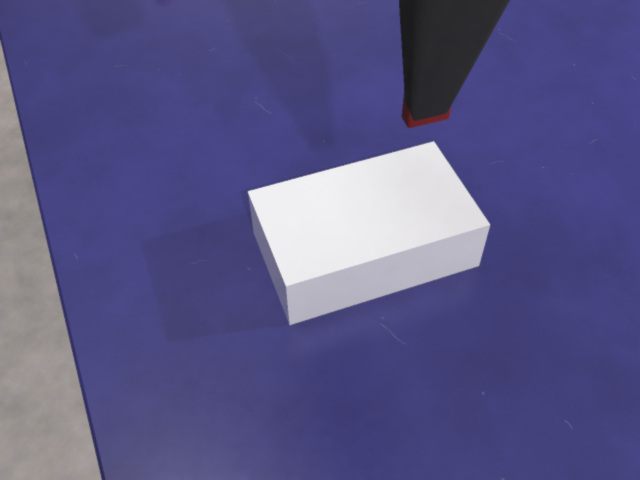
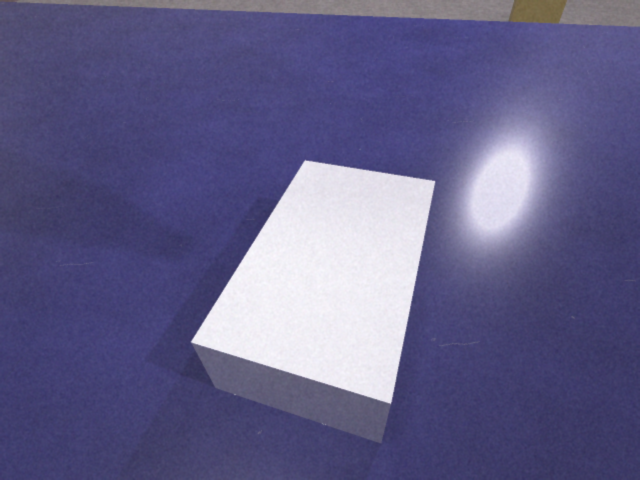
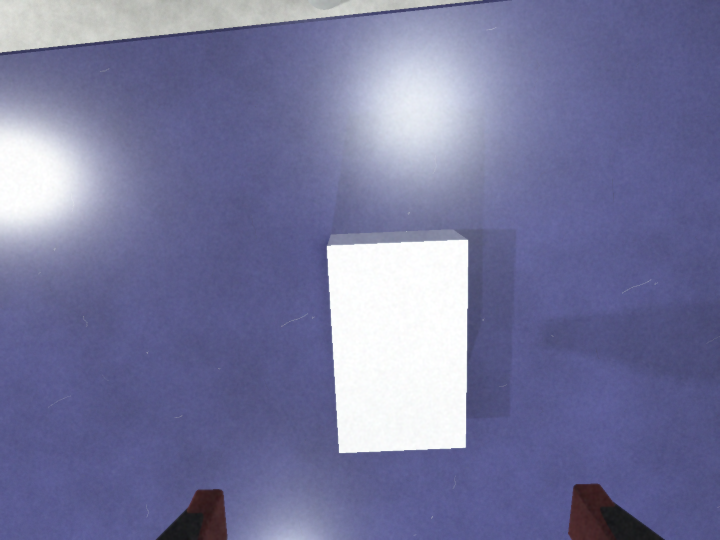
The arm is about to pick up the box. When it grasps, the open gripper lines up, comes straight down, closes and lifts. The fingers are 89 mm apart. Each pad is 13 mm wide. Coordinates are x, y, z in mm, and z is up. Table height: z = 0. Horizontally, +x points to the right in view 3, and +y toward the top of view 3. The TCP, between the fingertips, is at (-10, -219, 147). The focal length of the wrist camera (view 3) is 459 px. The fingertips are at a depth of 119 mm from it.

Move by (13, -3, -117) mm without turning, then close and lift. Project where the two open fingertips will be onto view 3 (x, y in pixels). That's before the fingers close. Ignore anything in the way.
(315, 347) and (490, 345)

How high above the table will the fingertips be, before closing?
30 mm

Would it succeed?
Yes.

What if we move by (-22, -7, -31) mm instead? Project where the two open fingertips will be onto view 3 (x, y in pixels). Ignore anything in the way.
(185, 461) and (457, 457)

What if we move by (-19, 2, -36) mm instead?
(199, 427) and (465, 424)

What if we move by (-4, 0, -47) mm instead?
(251, 416) and (500, 413)
